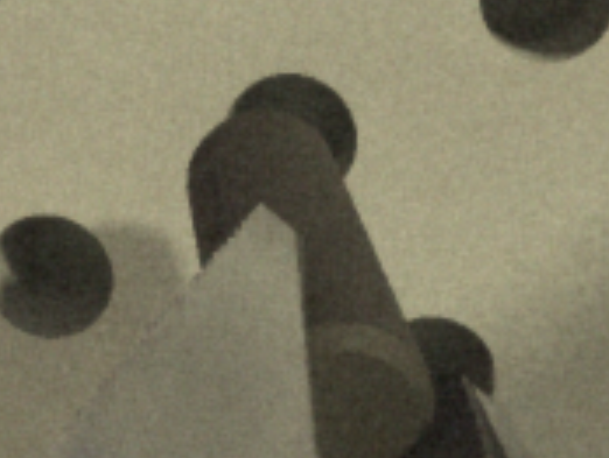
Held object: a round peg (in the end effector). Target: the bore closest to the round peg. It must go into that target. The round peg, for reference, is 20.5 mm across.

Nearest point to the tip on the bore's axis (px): (280, 172)
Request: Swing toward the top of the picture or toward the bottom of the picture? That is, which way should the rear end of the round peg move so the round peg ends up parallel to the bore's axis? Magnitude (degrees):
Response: Up, 10 degrees
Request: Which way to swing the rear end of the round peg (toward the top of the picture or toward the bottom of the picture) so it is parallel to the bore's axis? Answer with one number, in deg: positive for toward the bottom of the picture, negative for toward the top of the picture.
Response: -10
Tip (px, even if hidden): (259, 175)
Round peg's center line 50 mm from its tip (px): (316, 362)
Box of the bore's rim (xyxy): [222, 73, 356, 205]
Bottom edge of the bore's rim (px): (289, 205)
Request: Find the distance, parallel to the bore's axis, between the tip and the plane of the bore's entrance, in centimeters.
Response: Can't tell exactly when looking along the axis: about 1.10 to 3.30 cm. A look from the side would settle it.
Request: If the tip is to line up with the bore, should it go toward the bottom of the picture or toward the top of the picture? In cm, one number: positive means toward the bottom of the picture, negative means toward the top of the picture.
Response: -0.05
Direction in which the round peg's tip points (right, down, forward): [-0.15, -0.43, 0.89]
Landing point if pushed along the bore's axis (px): (271, 143)
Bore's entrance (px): (289, 140)
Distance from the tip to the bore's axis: 0.28 cm
